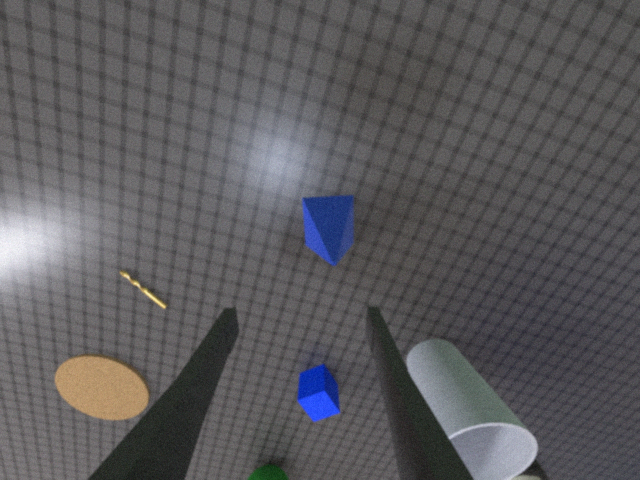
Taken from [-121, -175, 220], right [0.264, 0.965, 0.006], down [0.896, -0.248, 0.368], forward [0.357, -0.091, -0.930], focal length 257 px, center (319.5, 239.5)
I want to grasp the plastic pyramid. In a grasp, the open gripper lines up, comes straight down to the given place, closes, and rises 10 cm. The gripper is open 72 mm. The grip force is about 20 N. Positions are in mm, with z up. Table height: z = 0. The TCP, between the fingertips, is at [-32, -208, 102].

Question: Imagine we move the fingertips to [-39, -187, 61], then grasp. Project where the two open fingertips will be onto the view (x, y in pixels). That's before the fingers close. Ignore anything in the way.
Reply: [280, 266] and [384, 265]

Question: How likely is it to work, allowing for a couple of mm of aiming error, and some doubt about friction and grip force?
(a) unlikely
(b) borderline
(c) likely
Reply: b

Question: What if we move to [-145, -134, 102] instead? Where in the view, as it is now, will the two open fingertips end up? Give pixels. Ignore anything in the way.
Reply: [309, 40] and [500, 39]

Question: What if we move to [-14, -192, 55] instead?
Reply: [285, 292] and [381, 291]
